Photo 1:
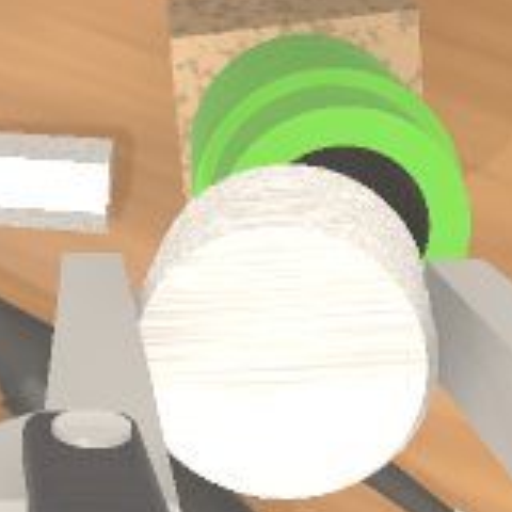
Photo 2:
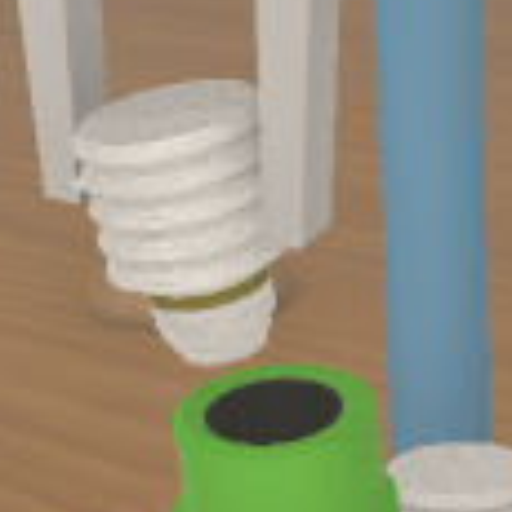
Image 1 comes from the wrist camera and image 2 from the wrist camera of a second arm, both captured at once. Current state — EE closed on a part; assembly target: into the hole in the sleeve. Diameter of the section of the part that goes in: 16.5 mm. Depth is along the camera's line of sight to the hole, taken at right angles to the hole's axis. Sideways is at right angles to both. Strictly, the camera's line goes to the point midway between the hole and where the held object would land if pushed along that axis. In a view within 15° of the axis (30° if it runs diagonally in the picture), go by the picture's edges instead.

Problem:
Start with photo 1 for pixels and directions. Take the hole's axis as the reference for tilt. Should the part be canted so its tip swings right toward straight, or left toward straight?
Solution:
Left
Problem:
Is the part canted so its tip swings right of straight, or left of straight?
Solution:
Right
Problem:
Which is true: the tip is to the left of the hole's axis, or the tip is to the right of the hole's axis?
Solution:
left
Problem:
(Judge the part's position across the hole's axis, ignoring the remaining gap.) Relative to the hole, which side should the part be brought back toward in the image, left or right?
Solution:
Right
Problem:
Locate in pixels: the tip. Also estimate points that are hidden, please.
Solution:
(291, 257)
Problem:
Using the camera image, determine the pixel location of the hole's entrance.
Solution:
(340, 231)
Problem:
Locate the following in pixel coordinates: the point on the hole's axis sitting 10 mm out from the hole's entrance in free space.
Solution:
(351, 255)
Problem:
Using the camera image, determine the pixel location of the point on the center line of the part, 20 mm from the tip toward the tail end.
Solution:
(283, 314)
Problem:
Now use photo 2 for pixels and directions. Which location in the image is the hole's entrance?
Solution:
(273, 410)
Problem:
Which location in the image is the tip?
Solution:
(224, 346)
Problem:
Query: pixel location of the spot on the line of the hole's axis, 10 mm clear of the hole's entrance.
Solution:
(265, 346)
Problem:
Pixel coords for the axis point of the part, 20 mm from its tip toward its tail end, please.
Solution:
(191, 212)
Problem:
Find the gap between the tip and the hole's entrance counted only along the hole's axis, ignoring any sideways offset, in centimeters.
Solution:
0.9
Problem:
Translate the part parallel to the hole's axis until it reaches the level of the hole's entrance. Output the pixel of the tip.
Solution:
(232, 407)
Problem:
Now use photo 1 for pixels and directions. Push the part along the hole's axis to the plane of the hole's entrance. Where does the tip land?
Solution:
(284, 234)
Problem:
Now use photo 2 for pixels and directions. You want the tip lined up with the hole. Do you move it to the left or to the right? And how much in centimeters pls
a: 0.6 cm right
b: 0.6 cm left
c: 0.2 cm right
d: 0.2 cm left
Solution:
a
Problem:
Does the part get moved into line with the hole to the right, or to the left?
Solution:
right
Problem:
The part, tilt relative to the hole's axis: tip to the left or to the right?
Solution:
right
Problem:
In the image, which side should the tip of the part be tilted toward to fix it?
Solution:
Left
